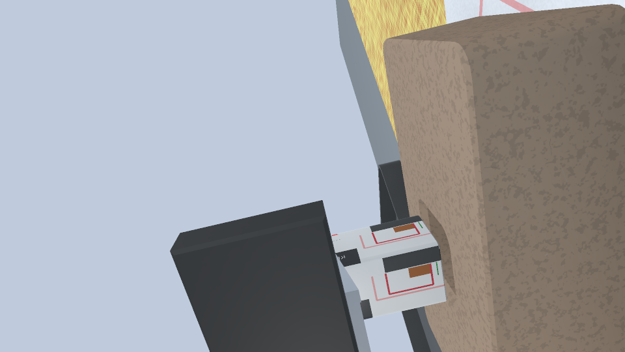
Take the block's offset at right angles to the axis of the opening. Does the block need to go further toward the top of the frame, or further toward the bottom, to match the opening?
Further toward the top
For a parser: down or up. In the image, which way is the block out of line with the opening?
down
